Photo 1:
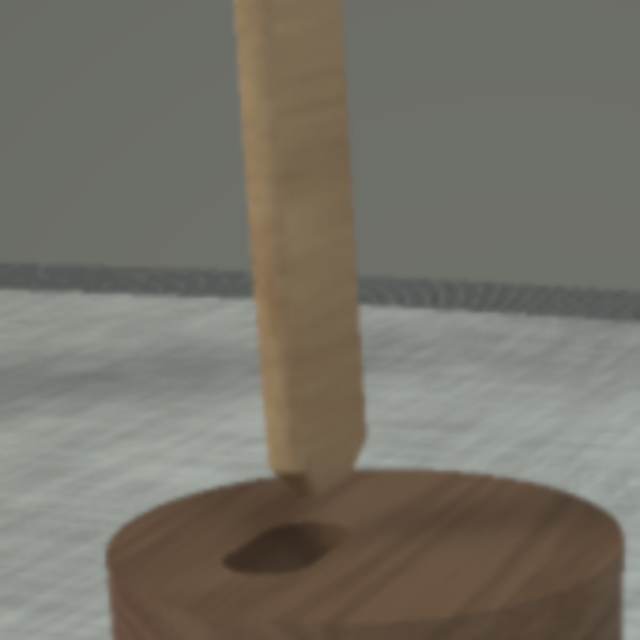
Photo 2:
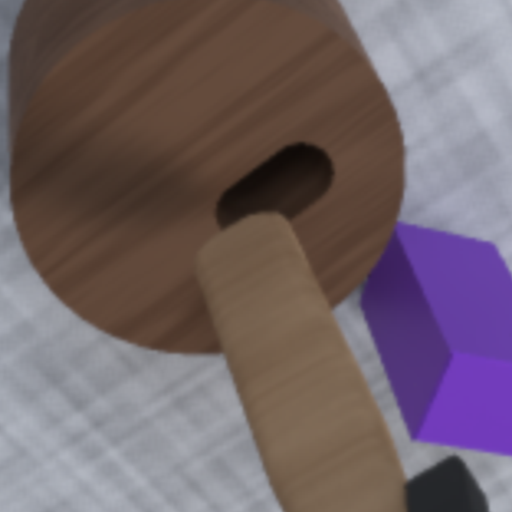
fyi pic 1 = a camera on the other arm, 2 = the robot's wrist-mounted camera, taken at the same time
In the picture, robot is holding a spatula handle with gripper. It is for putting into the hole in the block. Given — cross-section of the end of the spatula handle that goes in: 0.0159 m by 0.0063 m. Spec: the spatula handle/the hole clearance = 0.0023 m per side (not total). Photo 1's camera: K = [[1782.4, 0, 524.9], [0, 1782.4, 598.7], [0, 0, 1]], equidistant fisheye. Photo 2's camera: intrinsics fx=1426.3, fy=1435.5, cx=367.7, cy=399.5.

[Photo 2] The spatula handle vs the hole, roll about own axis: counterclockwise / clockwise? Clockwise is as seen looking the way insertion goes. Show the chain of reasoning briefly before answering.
Across its leading end, its midline runs from (209, 250) to (263, 219)
Matched to the hole, that would run from (212, 254) to (260, 216)
So it's rolled about 9° clockwise
=> clockwise

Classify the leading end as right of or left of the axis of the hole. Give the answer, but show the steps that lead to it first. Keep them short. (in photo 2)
Leading end at (236, 235), hole at (274, 193)
Gap along the axis ≈ 5.6 mm
Pushed straight in, it lands at (231, 217)
Its miss has a component of 48.2 px left
Scale that way ≈ 6.45 px/mm
Offset = 48.2 / 6.45 = 7.5 mm
=> left

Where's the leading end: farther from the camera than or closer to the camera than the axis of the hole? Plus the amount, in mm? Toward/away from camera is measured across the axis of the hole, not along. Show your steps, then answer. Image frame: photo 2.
Photo 2: leading end at (236, 235), hole at (274, 193)
Photo 1: leading end at (321, 483), hole at (287, 547)
Let g be the gap along the axis, d the offset away from photo 2's camera, and s the offset to the right in photo 2
s ≈ -7.5 mm
In photo 2 it looks 4.2 mm out along the axis: 0.48 g + 0.87 d + 0.03 s = 4.2
In photo 1 it looks 7.3 mm out along the axis: 0.95 g + 0.22 d - 0.2 s = 7.3
Solving: g = 5.6 mm, d = 2.0 mm
=> 2.0 mm farther

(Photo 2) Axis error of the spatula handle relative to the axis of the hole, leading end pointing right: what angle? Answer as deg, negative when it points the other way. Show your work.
Leading end at (236, 235)
50 mm back along its center line: (313, 419)
If it were straight, that would be at (290, 432)
The difference has a component of 26.2 px right
At about 8.04 px/mm, that's 26.2 / 8.04 = 3.3 mm
Its tail end leans asin(3.3 / 50) = 4° that way, so its leading end points left
=> -4
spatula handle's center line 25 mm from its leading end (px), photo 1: (306, 275)
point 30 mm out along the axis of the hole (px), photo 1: (277, 288)
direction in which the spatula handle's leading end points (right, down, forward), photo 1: [0.03, 0.92, 0.38]
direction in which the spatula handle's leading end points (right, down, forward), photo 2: [-0.27, -0.55, 0.79]
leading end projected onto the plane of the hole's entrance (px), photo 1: (322, 529)
